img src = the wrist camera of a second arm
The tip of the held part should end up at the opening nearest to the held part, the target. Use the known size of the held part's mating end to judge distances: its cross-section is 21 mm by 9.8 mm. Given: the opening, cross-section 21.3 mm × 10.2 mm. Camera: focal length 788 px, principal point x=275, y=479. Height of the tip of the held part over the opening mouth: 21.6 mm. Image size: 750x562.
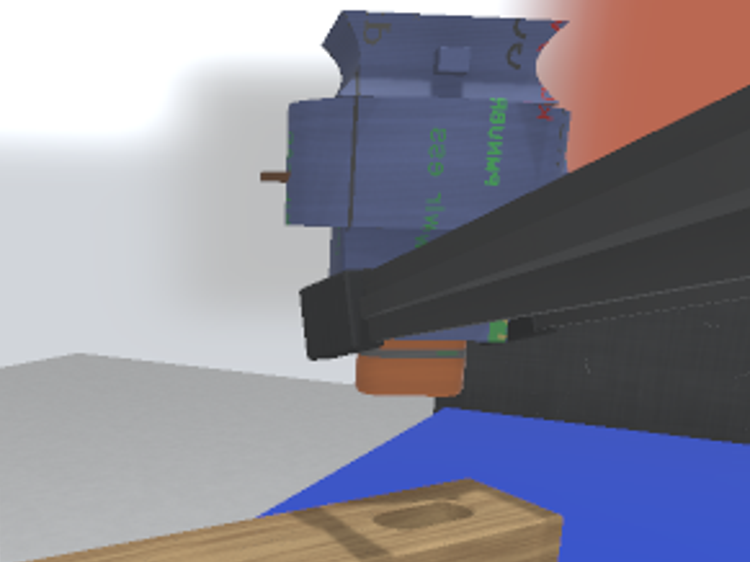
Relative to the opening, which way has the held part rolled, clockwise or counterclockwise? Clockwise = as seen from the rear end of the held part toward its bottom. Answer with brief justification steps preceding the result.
Across its bottom, its midline runs from x=358, y=390 to x=457, y=391
Matched to the opening, that would run from x=366, y=395 to x=447, y=387
So it's rolled about 24° clockwise
Answer: clockwise

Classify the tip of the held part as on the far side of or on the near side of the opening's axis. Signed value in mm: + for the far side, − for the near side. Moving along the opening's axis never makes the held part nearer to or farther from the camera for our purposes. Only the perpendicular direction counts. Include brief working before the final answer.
Bottom at x=408, y=391, opening at x=423, y=513
Gap along the axis ≈ 21.6 mm
Pushed straight in, it lands at x=401, y=496
Its miss has a component of 16.0 px to the far side
Scale that way ≈ 1.7 px/mm
Offset = 16.0 / 1.7 = 9.4 mm
Answer: 9.4

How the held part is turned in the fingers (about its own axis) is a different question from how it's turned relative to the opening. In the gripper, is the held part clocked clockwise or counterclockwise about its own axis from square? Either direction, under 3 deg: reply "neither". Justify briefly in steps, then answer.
Across its bottom, its midline runs from x=358, y=390 to x=457, y=391
Square in the fingers, that would run from x=366, y=395 to x=447, y=387
So it's rolled about 24° clockwise
Answer: clockwise

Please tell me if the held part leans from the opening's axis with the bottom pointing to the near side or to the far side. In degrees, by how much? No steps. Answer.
near side, 1 deg

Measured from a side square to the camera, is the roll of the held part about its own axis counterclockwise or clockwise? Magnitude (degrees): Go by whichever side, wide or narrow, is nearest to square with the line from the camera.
counterclockwise, 14 deg

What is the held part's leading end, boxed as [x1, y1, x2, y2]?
[357, 386, 458, 396]

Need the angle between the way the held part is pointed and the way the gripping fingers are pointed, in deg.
74 deg

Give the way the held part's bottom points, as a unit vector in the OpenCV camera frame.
[-0.03, 0.95, 0.30]

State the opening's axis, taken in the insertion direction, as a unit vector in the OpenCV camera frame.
[-0.01, 0.95, 0.31]

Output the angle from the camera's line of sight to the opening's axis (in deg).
70 deg
